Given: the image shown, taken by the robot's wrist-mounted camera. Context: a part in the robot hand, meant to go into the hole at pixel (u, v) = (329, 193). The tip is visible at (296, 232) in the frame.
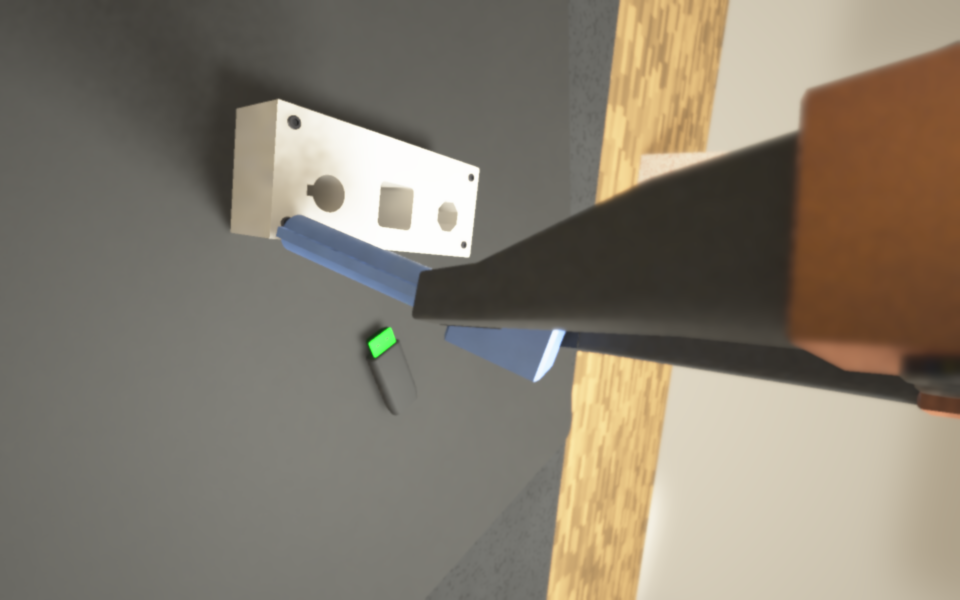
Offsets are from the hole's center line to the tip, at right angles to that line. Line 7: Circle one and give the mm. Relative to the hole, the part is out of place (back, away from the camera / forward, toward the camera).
Forward, toward the camera, 15.3 mm
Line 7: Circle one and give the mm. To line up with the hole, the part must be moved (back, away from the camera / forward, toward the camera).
Back, away from the camera, 15.3 mm
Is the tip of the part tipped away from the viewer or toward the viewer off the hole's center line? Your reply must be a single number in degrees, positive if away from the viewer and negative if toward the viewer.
-17
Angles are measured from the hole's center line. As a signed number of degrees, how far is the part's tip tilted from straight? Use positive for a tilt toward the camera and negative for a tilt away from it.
+17°
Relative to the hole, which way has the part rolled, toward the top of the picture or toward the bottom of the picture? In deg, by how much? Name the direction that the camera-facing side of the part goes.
up, 1 degree
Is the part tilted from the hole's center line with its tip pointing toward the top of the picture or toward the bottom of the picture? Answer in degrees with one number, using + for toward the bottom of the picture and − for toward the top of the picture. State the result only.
-15
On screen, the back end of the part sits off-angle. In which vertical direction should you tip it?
Up
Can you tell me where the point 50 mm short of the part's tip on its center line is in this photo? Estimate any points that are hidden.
(424, 288)
